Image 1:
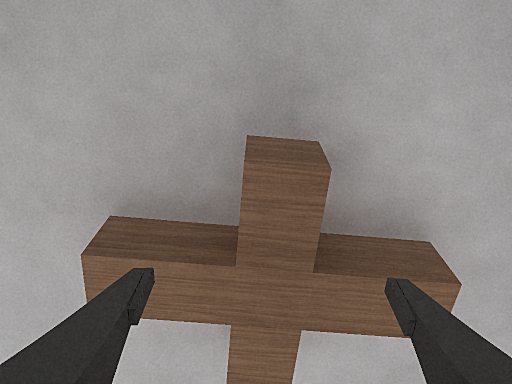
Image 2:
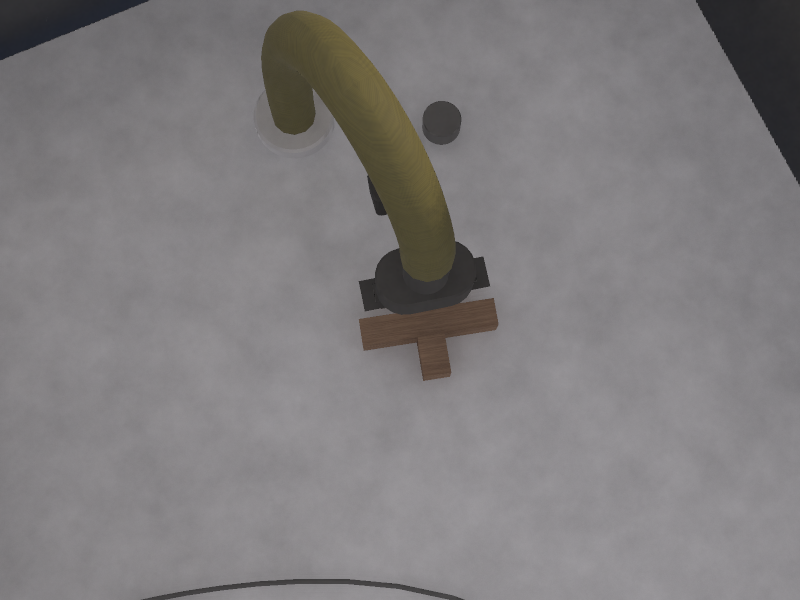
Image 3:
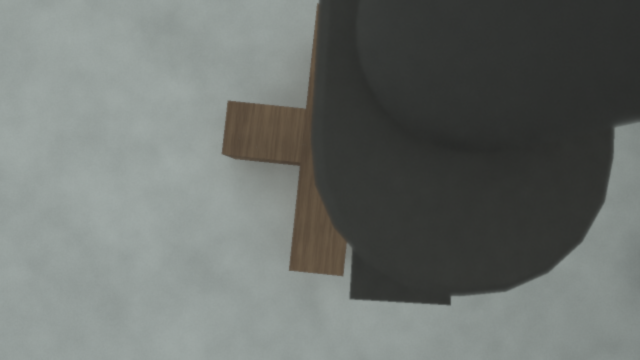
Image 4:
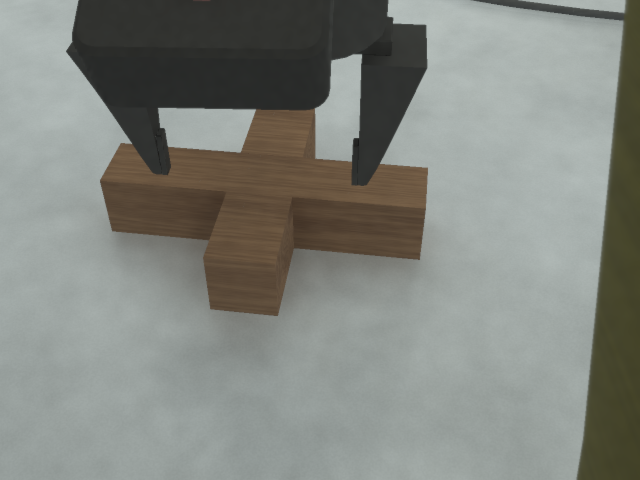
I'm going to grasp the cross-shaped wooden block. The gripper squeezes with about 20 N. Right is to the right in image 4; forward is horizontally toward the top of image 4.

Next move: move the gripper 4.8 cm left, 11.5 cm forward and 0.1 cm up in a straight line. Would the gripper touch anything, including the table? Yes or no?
No
